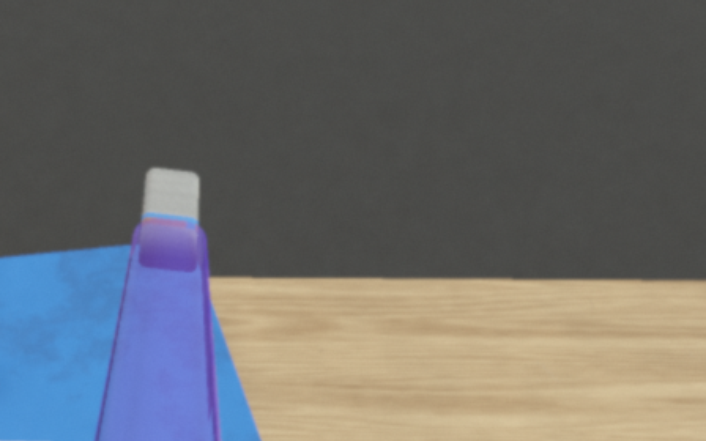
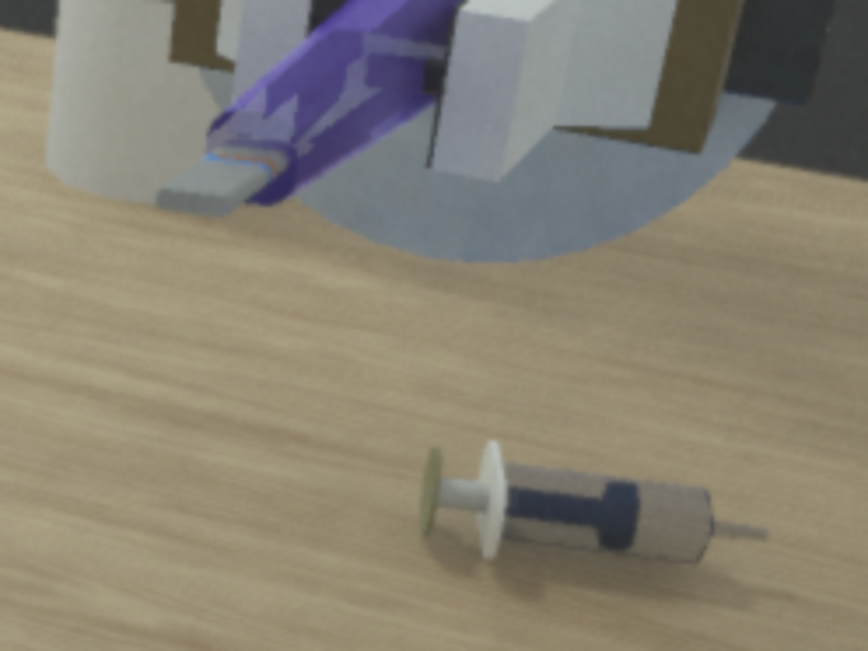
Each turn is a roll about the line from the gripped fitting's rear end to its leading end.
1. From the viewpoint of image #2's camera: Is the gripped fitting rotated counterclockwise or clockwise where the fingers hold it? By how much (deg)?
counterclockwise, 5°
